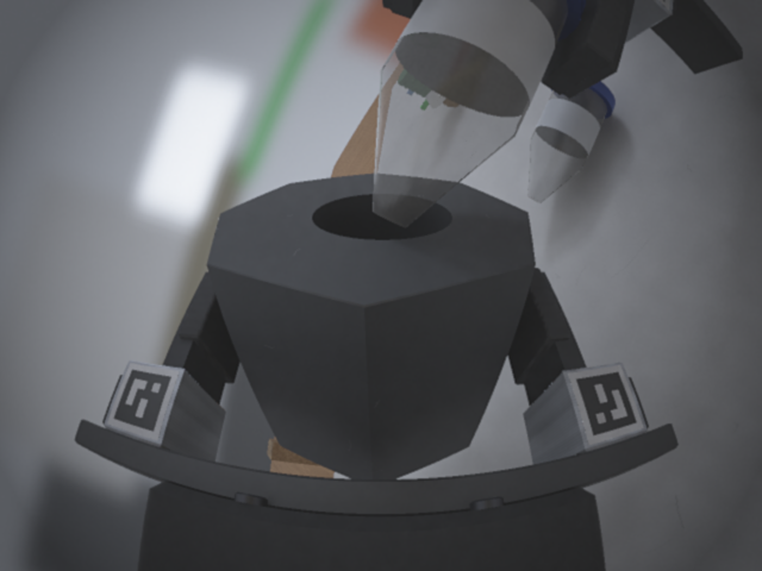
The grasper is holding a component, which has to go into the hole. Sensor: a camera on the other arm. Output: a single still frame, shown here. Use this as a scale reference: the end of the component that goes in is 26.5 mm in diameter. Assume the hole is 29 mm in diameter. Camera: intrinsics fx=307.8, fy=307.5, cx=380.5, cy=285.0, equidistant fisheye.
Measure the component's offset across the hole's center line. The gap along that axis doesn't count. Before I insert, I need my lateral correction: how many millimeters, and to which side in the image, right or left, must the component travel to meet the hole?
1.4 mm, left

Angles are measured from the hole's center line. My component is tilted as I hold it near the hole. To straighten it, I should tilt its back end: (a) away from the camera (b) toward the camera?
b

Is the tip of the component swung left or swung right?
It's swung left.

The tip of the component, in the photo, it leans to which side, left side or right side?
left

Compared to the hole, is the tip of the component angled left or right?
Left.

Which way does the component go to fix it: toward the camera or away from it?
Away from the camera, 9.3 mm.

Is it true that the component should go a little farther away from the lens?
Yes

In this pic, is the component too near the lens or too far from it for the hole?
Too near
